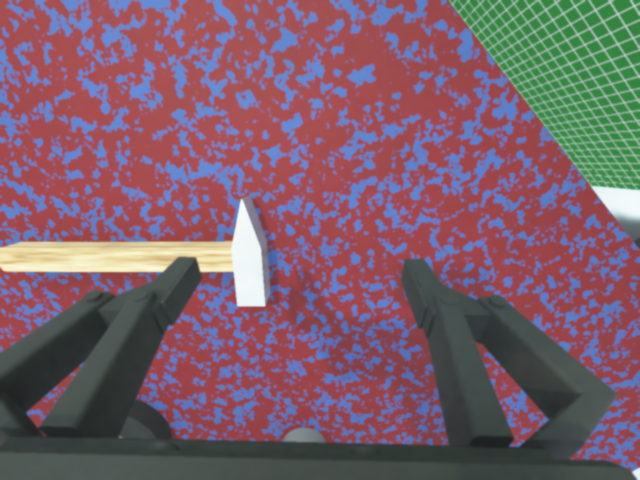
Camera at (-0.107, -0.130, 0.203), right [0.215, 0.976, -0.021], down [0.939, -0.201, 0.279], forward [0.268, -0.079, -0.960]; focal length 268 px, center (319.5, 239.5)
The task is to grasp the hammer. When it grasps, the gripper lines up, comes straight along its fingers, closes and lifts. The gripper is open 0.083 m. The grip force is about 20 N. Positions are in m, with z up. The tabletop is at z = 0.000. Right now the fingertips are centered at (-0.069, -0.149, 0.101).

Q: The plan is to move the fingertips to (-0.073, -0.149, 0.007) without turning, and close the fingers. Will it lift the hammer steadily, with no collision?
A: No.
